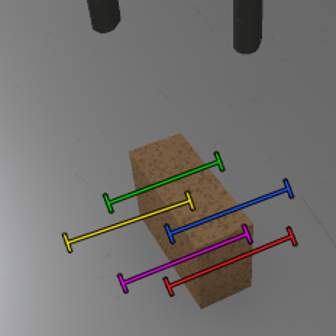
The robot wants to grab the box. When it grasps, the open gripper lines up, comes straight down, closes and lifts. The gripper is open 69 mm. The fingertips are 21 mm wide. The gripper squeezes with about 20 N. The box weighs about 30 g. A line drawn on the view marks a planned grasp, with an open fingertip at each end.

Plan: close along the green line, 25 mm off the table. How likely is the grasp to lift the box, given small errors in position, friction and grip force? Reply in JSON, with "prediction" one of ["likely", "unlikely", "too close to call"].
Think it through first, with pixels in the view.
Open fingertips: (108, 203) and (219, 161)
Way in: clear.
The fingers overlap it by 24 mm from their tips.
Width at the pads: 30 mm
Once gripped, the pads press on it head-on.
Weight: about 30 g
Center of mass: (190, 219), 33 mm horizontally from the middle of where it's gripped
The pads can hold that.
Answer: {"prediction": "likely"}
